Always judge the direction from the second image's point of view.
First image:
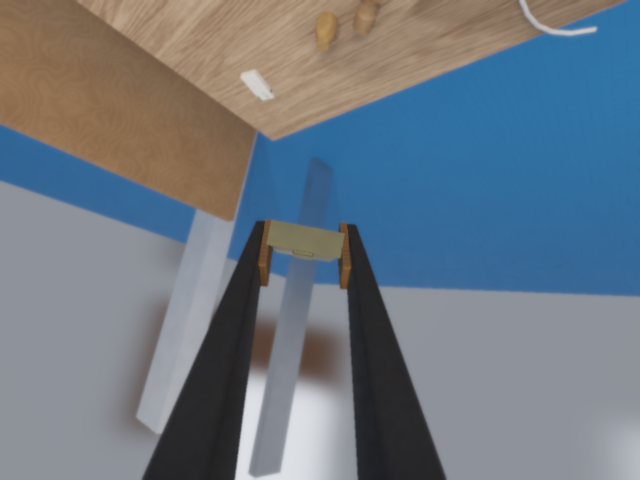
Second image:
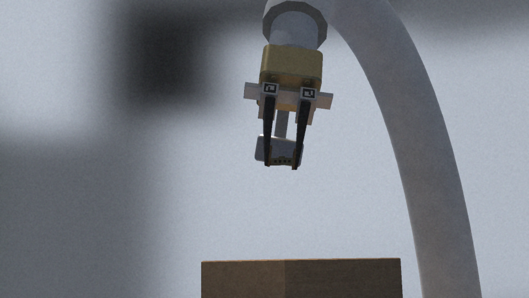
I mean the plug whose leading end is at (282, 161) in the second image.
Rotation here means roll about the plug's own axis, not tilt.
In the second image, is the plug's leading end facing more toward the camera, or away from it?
toward
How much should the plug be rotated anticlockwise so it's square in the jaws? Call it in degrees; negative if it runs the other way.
-8.4
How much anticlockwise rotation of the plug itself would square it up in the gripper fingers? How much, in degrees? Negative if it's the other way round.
-8.4
